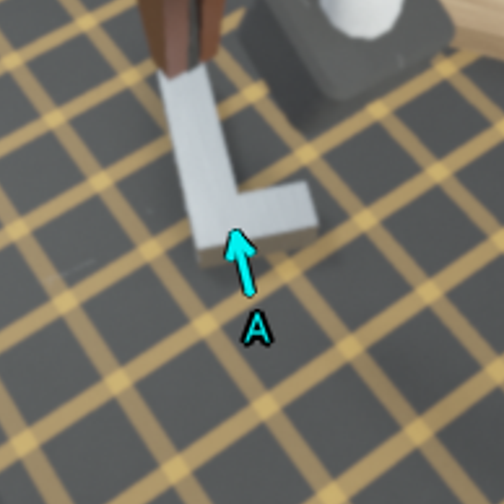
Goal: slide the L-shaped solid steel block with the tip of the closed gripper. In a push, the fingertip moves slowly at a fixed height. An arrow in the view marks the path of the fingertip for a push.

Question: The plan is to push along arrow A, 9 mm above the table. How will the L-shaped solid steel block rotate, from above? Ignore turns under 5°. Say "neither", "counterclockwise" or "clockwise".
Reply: neither
